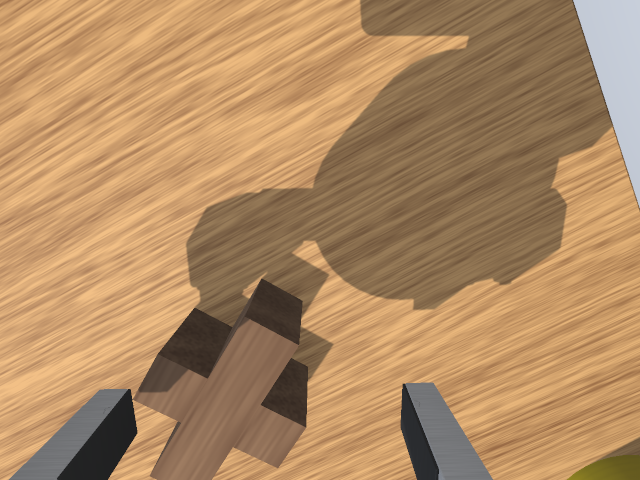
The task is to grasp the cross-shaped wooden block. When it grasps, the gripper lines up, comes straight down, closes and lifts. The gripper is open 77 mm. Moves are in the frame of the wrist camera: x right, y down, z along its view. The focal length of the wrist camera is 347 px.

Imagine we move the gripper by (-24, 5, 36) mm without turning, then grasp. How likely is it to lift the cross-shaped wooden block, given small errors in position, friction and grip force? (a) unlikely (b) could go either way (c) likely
c

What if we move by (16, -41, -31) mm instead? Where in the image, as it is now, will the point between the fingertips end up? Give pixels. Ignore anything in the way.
(328, 279)

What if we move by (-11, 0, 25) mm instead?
(247, 374)

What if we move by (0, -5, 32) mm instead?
(280, 354)

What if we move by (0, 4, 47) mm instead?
(284, 363)

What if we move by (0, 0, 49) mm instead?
(285, 353)

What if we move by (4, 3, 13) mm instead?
(287, 398)
